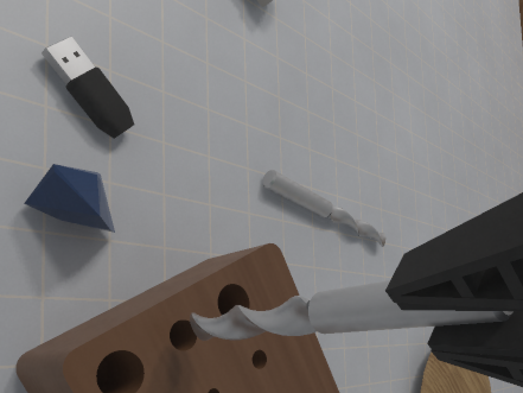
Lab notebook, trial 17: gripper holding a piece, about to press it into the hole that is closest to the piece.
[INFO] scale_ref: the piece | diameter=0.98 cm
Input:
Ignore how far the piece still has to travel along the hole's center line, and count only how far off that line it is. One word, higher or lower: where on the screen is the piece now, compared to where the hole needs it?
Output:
higher
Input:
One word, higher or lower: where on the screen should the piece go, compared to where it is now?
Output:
lower
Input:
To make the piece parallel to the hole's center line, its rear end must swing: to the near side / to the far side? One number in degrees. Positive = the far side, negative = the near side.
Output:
2.9
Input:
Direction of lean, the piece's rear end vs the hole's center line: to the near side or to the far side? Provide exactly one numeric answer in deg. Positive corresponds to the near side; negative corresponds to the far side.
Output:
2.9
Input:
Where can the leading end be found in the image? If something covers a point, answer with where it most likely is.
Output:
(198,326)
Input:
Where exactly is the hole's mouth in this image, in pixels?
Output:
(183,335)
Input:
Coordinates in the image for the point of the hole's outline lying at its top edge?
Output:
(182,319)
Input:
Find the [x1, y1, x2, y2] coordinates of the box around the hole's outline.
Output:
[169, 319, 197, 350]
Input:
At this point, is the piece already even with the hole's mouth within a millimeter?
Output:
No
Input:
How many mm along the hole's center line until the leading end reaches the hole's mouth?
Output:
10 mm
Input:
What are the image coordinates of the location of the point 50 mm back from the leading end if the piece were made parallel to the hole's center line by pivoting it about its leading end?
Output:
(316,315)
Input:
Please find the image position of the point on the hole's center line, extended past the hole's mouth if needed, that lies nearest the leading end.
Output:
(200,333)
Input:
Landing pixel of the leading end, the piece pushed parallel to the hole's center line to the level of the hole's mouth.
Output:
(181,328)
